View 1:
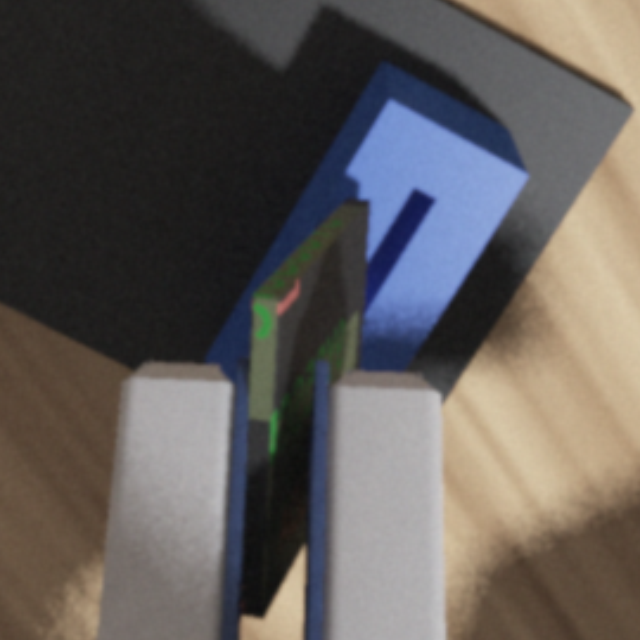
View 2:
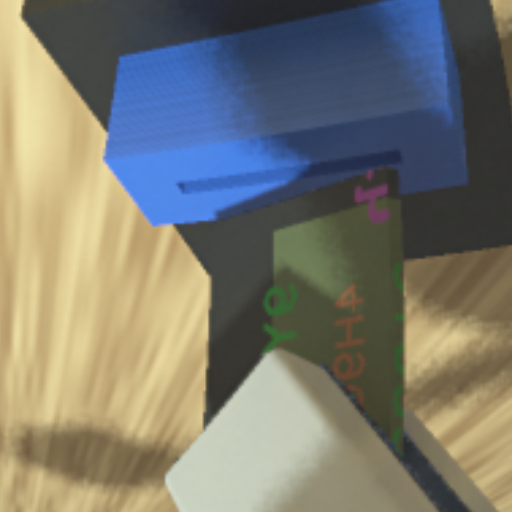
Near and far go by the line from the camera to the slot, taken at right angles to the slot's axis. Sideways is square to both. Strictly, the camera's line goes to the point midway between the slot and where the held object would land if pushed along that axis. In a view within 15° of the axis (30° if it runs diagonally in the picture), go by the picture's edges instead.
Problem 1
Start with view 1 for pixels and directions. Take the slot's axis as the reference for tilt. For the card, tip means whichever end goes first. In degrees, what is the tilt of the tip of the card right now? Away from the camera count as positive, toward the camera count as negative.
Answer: +8°

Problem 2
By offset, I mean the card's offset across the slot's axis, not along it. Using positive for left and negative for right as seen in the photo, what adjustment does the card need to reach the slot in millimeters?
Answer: -0.8 mm

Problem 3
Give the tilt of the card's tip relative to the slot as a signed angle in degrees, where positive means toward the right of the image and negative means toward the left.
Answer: +13°

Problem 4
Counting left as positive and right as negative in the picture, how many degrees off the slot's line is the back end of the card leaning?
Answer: 13°

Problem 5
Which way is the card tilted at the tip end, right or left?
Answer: Right

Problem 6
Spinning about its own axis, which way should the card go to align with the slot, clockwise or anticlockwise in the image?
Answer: It should go clockwise.

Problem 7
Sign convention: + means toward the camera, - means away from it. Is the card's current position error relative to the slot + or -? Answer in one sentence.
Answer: The error is -.
